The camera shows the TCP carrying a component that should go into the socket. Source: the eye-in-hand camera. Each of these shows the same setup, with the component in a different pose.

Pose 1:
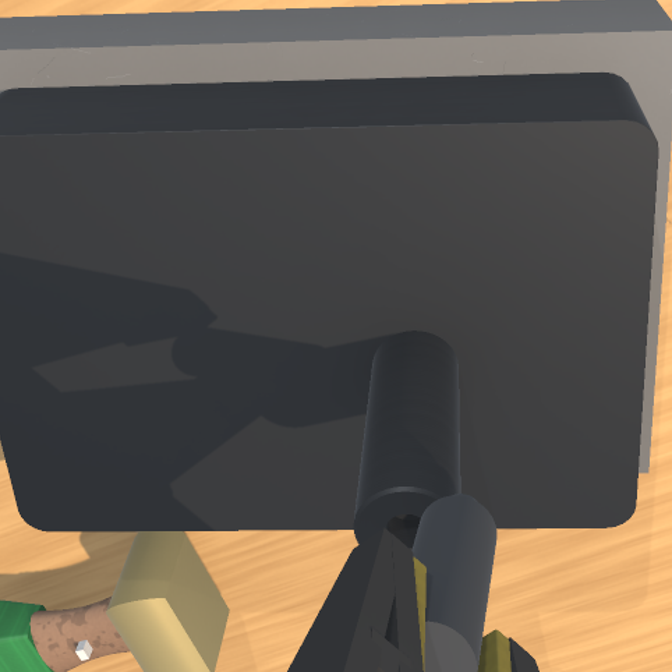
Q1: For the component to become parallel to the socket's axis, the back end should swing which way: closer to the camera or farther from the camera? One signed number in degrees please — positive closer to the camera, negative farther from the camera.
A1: -15

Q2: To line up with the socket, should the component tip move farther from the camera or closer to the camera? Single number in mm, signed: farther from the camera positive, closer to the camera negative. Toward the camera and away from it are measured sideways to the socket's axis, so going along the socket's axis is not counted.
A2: 4

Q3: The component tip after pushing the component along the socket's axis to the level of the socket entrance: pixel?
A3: [462, 507]

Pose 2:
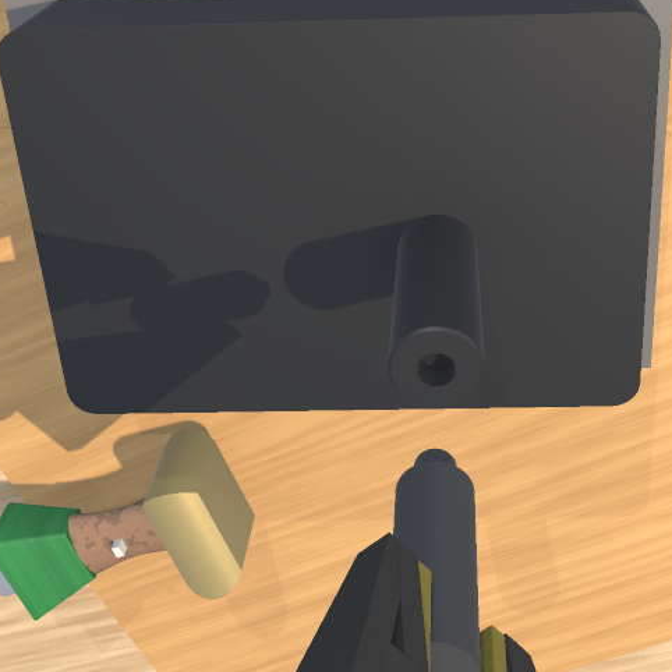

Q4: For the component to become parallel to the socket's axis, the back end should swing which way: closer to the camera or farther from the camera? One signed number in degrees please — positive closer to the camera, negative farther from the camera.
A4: 0

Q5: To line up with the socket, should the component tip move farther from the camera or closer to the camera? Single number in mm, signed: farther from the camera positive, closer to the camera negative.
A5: 0

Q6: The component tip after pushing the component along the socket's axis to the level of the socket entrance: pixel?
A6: [436, 369]

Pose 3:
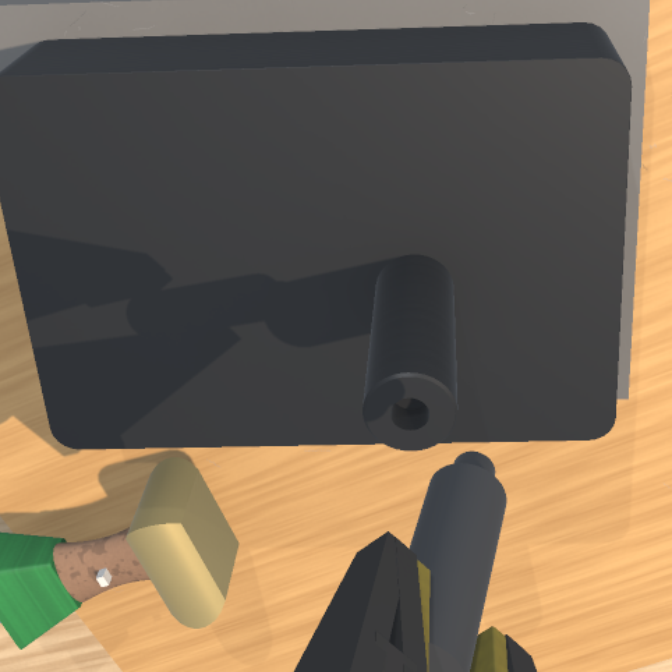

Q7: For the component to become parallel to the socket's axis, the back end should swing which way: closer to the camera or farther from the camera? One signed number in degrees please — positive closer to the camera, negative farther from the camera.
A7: 0

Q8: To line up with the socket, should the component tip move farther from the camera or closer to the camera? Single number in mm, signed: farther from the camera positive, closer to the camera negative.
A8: 6

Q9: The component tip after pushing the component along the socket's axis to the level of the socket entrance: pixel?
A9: [469, 373]

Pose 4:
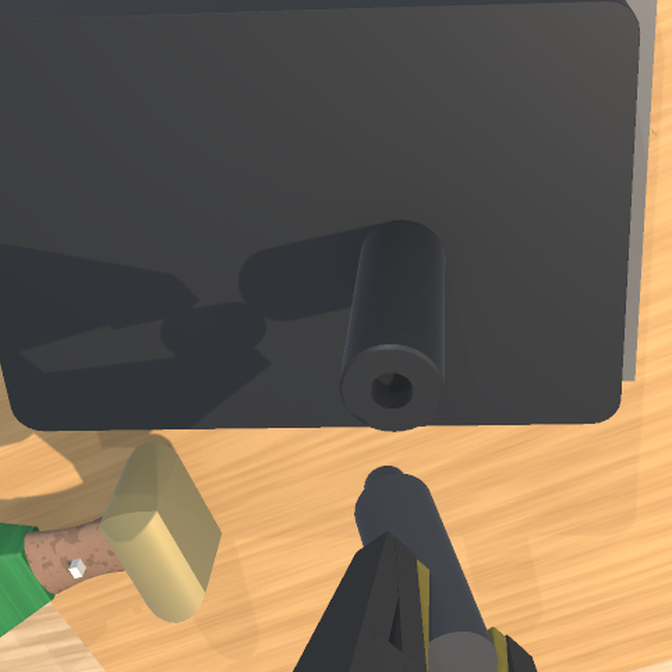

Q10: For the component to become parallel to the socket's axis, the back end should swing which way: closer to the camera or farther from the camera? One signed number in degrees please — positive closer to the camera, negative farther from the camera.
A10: -7

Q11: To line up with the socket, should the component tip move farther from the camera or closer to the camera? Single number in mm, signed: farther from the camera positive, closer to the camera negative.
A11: -6

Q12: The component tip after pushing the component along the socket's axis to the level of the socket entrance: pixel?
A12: [388, 429]

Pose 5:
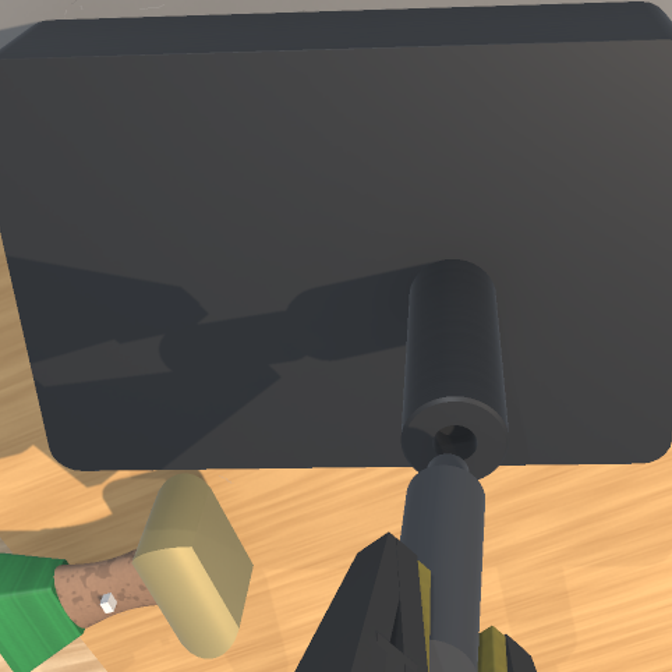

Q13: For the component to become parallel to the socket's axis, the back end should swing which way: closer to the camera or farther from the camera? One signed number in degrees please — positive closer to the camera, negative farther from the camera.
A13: -2

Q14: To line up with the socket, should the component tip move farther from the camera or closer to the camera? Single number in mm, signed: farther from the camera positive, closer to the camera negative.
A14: -1

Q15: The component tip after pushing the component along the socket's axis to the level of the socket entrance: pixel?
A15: [448, 450]
